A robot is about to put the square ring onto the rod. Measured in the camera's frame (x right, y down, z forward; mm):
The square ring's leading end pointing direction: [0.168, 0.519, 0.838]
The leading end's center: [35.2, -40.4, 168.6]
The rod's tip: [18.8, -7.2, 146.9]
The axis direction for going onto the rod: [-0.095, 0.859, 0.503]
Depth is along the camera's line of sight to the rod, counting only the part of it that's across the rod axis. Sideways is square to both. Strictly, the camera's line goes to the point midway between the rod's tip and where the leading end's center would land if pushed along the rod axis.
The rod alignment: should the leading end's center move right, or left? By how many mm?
Left, 6.6 mm

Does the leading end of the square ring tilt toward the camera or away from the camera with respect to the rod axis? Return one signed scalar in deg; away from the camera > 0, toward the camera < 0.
31

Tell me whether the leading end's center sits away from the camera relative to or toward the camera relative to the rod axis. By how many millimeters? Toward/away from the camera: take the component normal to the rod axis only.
Away, 37.8 mm

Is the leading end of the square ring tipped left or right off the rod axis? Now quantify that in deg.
Right, 8°
